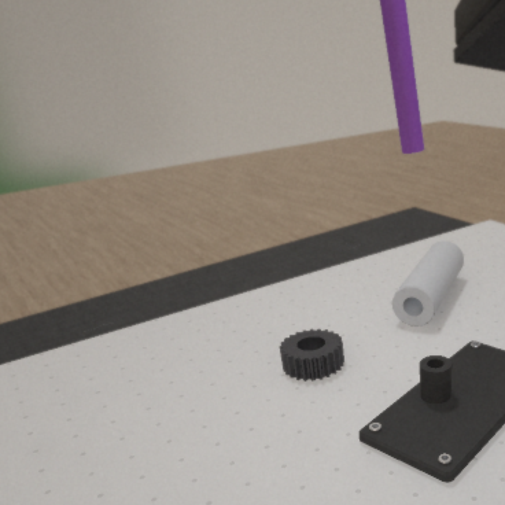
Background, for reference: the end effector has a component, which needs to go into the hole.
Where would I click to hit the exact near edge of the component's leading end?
[413, 153]

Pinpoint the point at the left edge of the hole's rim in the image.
[426, 363]

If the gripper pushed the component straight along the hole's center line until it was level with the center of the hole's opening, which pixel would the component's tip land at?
[418, 389]

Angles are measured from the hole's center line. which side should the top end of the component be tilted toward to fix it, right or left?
right

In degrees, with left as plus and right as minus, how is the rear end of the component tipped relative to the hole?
+6.7°

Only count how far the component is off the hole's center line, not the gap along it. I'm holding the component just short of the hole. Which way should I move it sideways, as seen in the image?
Right.

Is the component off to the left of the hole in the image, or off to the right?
It's off to the left.

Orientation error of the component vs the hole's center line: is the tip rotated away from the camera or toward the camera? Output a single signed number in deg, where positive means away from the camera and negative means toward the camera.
1.0

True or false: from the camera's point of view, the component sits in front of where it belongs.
True

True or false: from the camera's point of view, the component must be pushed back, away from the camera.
True
